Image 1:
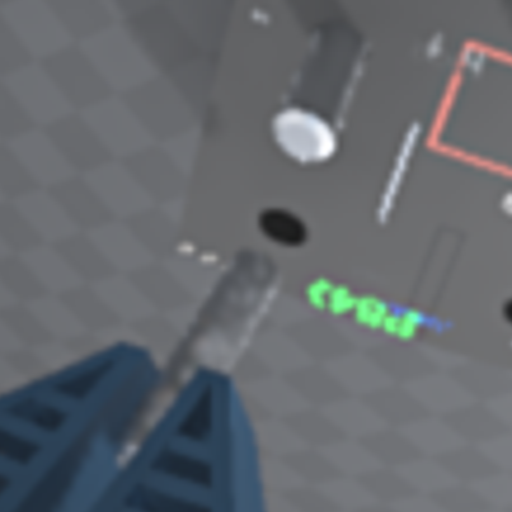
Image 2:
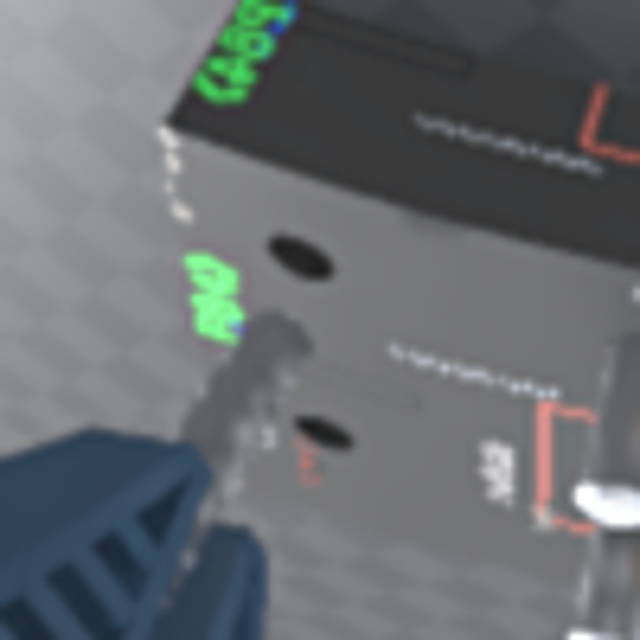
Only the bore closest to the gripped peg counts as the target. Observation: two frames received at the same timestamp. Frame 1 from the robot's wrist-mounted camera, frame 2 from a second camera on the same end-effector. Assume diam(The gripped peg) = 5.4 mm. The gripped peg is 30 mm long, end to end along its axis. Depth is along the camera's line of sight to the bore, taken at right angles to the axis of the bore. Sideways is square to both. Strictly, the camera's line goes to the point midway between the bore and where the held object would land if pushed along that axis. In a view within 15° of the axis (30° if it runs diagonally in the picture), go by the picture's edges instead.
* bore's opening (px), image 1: [282, 227]
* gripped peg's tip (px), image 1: [260, 264]
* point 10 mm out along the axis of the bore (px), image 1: [260, 288]
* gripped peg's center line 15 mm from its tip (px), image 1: [202, 359]
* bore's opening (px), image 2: [300, 258]
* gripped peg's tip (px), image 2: [283, 328]
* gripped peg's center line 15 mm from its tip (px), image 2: [205, 457]
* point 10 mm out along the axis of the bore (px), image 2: [259, 349]
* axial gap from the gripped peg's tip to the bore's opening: 8 mm
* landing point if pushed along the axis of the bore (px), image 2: [315, 258]
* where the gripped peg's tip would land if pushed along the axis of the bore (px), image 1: [278, 217]

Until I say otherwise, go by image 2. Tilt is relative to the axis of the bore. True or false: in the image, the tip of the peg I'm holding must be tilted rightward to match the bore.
False

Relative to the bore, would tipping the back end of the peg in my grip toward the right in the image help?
Yes

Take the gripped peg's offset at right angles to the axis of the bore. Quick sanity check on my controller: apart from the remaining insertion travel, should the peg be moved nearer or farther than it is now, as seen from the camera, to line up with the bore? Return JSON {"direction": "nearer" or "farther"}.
{"direction": "farther"}

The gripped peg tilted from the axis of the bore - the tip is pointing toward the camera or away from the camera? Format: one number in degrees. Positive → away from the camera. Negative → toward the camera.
+6.5

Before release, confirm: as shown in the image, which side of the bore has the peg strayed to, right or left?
Right

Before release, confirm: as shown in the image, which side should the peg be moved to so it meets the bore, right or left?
Left
